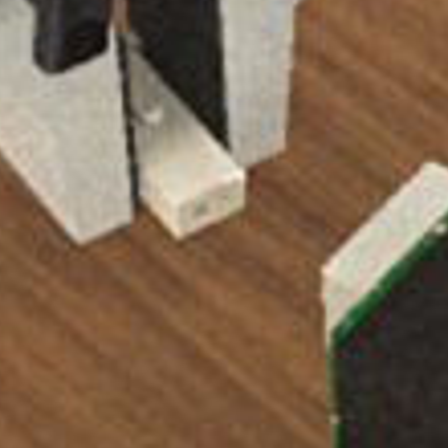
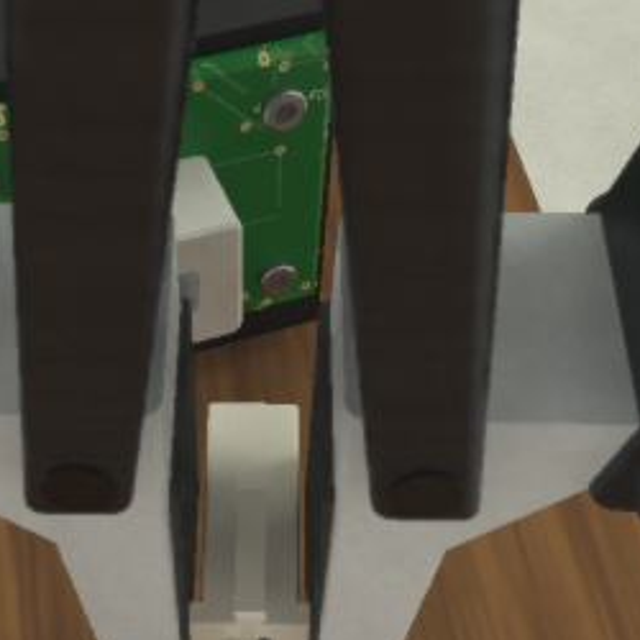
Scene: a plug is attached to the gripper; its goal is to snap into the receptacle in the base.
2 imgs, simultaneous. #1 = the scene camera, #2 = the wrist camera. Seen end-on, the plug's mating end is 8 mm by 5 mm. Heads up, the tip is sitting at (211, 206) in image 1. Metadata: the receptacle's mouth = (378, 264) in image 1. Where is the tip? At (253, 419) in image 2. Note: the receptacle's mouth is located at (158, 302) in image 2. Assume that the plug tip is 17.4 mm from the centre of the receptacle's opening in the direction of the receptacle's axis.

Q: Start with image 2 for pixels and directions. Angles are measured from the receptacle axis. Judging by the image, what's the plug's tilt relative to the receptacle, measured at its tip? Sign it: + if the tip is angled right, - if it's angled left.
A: 20°
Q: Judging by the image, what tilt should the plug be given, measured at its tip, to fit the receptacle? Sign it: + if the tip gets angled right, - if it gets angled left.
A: -20°
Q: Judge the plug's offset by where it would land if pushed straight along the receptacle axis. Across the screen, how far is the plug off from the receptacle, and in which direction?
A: 4 mm to the right
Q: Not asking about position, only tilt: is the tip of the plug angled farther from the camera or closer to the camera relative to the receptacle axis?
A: Farther
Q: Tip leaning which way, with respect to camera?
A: Away from the camera.
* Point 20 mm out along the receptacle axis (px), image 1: (212, 179)
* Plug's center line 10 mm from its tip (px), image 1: (158, 145)
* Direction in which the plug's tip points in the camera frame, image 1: [0.55, 0.59, -0.59]
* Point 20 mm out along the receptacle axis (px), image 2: (227, 456)
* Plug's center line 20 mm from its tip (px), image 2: (249, 609)
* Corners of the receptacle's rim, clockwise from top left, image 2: (113, 292), (198, 270), (200, 312), (118, 333)
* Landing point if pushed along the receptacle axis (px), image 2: (191, 288)
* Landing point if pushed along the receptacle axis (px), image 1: (356, 281)
